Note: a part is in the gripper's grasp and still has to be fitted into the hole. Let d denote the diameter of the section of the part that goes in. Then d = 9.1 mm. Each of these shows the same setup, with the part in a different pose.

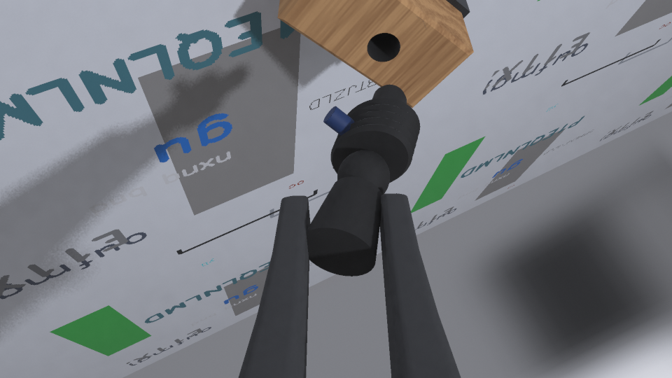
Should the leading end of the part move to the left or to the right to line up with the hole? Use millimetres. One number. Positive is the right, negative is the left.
-1
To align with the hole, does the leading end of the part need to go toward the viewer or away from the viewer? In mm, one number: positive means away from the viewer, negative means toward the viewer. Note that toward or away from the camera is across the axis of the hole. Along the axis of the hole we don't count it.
3
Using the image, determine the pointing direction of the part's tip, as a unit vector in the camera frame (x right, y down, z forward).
[0.27, -0.72, 0.64]

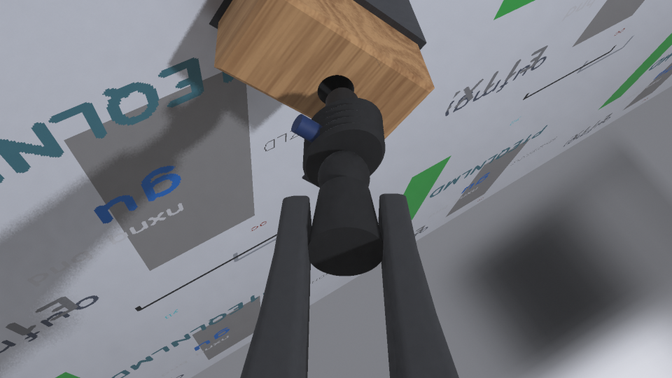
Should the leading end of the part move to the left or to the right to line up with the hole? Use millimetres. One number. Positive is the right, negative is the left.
-1
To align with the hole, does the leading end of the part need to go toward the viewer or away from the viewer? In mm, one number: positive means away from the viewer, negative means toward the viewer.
-1
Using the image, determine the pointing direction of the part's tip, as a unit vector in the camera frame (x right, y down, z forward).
[-0.01, -0.71, 0.70]

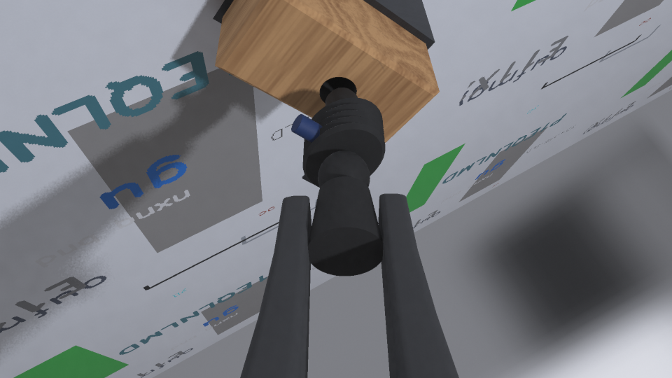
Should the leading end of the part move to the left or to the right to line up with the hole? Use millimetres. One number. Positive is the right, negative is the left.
-1
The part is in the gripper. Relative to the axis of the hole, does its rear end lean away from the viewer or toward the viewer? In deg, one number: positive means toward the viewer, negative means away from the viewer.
2
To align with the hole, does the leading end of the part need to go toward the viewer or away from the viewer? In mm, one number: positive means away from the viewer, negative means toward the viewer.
-2
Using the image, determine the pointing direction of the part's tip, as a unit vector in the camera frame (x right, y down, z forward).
[-0.01, -0.71, 0.70]

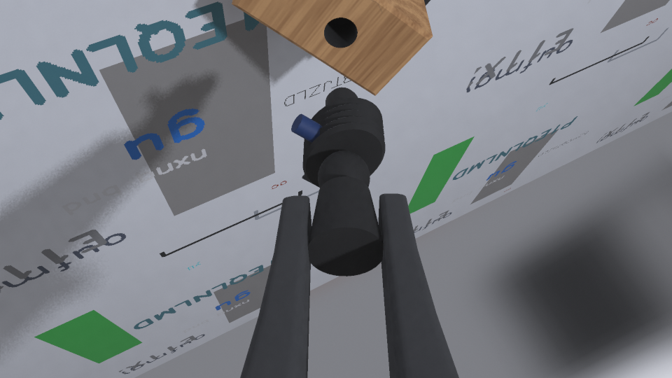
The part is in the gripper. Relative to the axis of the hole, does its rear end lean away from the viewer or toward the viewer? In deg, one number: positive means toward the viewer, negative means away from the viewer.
0
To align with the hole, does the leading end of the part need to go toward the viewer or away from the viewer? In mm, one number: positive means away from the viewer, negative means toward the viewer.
-4
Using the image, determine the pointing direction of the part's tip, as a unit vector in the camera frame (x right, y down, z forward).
[-0.01, -0.71, 0.70]

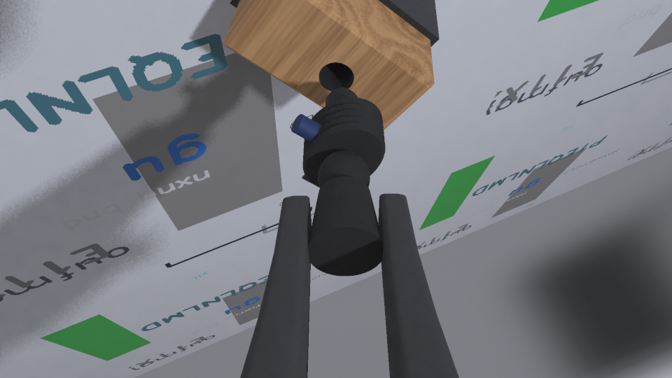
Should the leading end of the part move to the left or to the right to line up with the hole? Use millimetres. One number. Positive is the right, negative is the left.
-2
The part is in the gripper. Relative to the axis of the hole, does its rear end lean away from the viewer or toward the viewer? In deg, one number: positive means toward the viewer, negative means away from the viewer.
1
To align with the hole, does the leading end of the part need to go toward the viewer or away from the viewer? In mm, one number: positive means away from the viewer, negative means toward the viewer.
1
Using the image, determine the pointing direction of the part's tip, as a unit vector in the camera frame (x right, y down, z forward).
[-0.01, -0.71, 0.70]

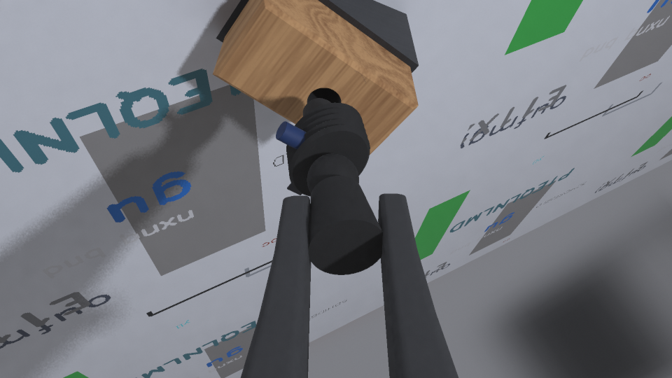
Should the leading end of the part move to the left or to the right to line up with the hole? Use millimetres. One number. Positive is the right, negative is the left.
2
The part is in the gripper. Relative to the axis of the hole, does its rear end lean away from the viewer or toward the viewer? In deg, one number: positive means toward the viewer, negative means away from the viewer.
1
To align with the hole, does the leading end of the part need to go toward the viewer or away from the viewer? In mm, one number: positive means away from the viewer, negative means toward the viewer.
5
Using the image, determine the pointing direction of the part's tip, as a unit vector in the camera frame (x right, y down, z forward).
[-0.13, -0.64, 0.75]

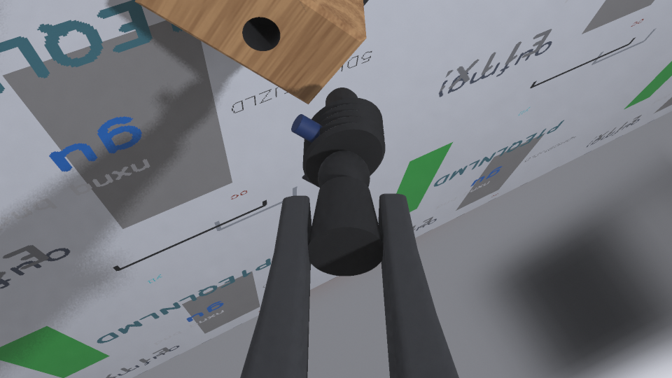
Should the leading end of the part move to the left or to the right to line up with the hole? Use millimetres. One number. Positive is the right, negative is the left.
-23
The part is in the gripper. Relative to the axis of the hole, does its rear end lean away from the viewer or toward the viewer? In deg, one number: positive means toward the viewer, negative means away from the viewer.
0
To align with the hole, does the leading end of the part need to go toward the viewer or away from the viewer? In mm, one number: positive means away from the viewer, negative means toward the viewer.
-11
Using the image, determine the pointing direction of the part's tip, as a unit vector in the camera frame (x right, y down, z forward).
[-0.01, -0.71, 0.70]

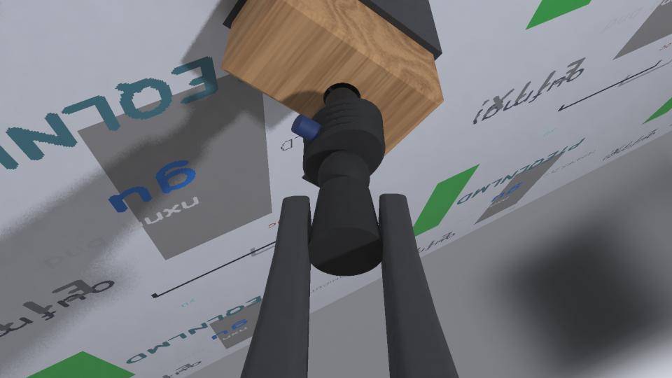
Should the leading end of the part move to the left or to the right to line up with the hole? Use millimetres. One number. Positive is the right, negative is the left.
0
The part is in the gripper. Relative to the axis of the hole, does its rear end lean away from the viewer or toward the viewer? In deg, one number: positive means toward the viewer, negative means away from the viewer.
0
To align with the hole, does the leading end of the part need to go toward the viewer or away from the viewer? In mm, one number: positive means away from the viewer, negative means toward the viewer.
0
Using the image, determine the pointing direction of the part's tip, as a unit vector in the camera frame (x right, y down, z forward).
[-0.01, -0.71, 0.70]
